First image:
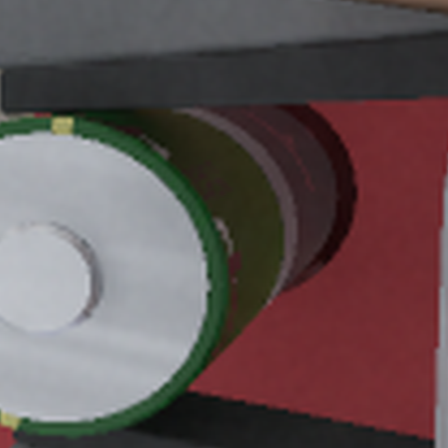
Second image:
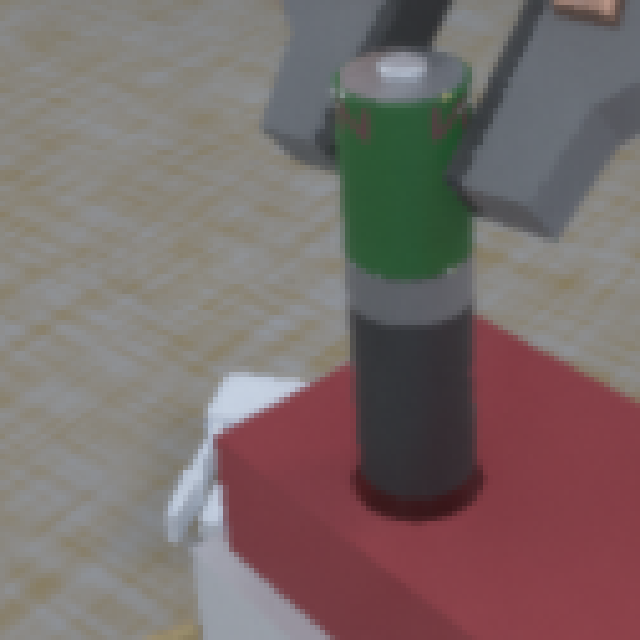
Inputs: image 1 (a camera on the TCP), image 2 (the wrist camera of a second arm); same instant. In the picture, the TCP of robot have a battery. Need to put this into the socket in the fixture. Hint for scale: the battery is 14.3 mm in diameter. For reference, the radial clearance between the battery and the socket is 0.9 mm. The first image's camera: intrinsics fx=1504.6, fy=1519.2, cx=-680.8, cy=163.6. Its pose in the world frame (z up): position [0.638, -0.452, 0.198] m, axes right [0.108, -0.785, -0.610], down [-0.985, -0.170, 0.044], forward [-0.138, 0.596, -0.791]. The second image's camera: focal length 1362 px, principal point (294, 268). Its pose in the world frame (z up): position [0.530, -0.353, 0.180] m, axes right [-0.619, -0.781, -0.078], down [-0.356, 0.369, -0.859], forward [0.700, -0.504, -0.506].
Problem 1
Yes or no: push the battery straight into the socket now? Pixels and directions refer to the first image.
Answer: Yes. It's lined up and straight, so push it straight in.
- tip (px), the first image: (216, 194)
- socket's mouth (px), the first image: (221, 191)
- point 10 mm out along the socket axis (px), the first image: (201, 200)
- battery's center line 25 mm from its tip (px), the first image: (149, 227)
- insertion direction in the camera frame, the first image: [0.61, -0.04, 0.79]
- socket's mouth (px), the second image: (417, 478)
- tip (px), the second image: (417, 460)
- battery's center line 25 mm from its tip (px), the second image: (410, 283)
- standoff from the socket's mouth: 2.7 mm
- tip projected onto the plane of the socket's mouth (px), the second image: (417, 478)
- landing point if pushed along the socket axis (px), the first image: (221, 192)
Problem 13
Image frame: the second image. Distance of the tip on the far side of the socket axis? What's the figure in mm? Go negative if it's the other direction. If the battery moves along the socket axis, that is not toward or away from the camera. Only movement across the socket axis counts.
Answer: -0.1
